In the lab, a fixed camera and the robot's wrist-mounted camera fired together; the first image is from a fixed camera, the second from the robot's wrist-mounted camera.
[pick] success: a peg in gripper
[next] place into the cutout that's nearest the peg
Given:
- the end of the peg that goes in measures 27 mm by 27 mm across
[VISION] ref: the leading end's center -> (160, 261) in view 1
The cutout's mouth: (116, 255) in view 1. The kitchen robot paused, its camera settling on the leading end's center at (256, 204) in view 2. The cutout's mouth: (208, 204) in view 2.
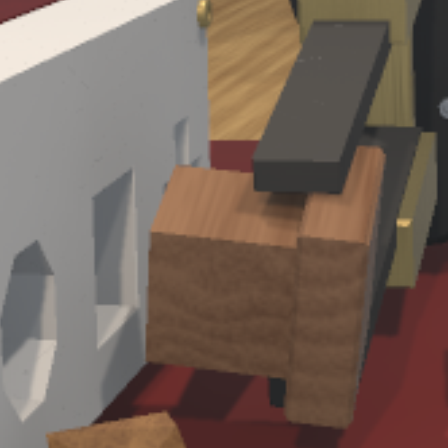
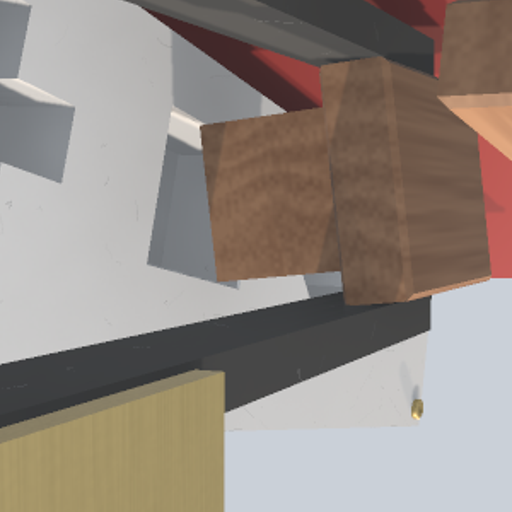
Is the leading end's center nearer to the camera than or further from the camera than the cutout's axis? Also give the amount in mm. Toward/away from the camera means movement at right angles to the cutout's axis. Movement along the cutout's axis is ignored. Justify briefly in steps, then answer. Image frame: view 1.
View 1: leading end at (160, 261), cutout at (116, 255)
View 2: leading end at (256, 204), cutout at (208, 204)
Let g be the gap along the axis, d the offset away from view 1's camera, and s the offset downward in view 1
s ≈ 0.9 mm
In view 1 it looks 8.2 mm out along the axis: 0.96 g + 0.27 d = 8.2
In view 2 it looks 8.3 mm out along the axis: 0.83 g - 0.49 d + 0.26 s = 8.3
Solving: g = 8.9 mm, d = -1.3 mm
So: 1.3 mm nearer
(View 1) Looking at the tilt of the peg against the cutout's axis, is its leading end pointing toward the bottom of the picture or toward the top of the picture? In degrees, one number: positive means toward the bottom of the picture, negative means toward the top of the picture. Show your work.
Leading end at (160, 261)
30 mm back along its center line: (322, 280)
If it were straight, that would be at (320, 267)
The difference has a component of 12.9 px toward the bottom of the picture
At about 5.5 px/mm, that's 12.9 / 5.5 = 2.3 mm
Its tail end leans asin(2.3 / 30) = 4° that way, so its leading end points toward the top of the picture
So: -4
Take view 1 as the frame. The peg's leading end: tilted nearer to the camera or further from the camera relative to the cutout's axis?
Nearer
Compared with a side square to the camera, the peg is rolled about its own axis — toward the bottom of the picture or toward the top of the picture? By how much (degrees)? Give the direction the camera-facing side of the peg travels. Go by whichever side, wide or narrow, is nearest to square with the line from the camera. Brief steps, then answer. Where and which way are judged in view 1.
Across its leading end, its midline runs from (157, 324) to (163, 197)
Square to the camera, that would run from (152, 334) to (168, 189)
So it's rolled about 29° toward the bottom of the picture
So: 29° down
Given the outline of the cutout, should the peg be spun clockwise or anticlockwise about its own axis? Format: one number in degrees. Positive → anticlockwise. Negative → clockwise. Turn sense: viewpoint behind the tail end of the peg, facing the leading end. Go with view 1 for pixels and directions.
-14
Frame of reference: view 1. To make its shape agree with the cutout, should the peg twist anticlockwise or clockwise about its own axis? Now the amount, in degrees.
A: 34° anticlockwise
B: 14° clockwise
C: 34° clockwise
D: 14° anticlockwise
B
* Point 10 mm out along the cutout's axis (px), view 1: (168, 257)
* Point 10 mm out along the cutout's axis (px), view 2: (257, 205)
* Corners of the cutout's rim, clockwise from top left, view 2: (173, 108), (256, 156), (238, 287), (148, 262)
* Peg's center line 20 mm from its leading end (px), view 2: (352, 193)
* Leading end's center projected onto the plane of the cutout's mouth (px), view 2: (213, 203)
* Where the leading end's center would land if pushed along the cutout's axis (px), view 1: (114, 260)
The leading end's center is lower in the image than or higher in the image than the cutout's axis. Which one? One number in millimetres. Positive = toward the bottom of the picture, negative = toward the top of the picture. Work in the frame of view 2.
-0.2
